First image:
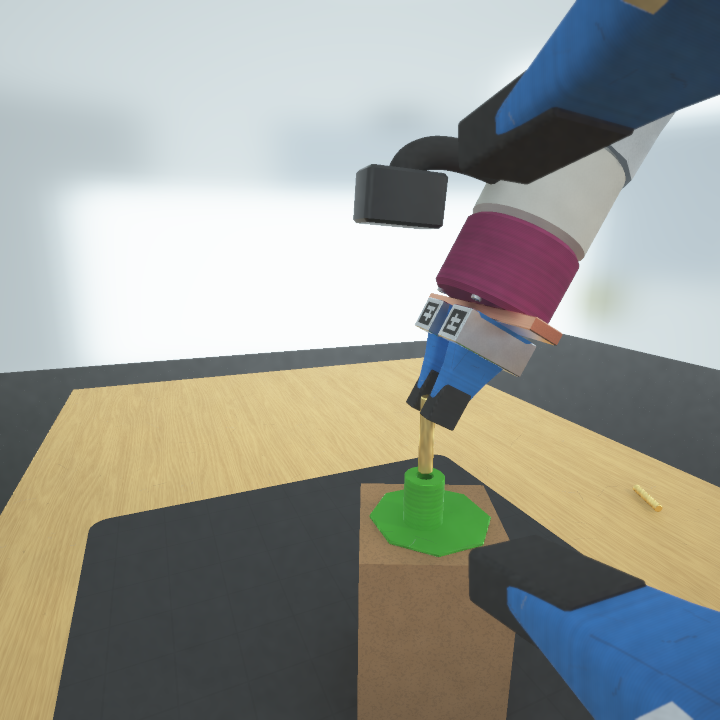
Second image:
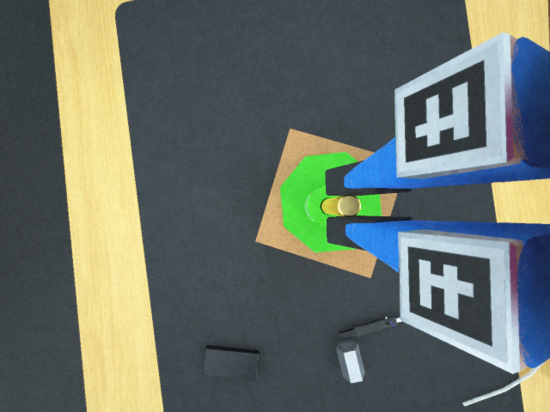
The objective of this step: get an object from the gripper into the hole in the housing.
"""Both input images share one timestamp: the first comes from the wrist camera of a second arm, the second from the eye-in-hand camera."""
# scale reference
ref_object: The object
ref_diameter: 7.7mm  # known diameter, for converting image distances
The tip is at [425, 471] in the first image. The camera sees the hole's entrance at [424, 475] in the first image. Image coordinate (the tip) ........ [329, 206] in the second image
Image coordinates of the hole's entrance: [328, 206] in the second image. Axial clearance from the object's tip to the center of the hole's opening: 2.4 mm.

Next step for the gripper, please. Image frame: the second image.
It's lined up and straight, so slide it straight in.

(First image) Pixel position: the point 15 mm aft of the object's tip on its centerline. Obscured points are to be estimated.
[426, 444]

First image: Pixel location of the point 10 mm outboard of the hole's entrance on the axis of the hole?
[425, 457]

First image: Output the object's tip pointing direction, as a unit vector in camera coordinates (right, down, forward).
[-0.01, 0.97, 0.24]

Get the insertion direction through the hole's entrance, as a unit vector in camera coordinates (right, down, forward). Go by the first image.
[-0.01, 0.97, 0.24]

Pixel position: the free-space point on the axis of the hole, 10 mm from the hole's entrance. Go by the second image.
[331, 206]

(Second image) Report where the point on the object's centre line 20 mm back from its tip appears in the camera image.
[337, 206]

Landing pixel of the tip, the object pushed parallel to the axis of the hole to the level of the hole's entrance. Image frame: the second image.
[328, 206]

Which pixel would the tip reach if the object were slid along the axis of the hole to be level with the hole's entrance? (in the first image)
[424, 475]
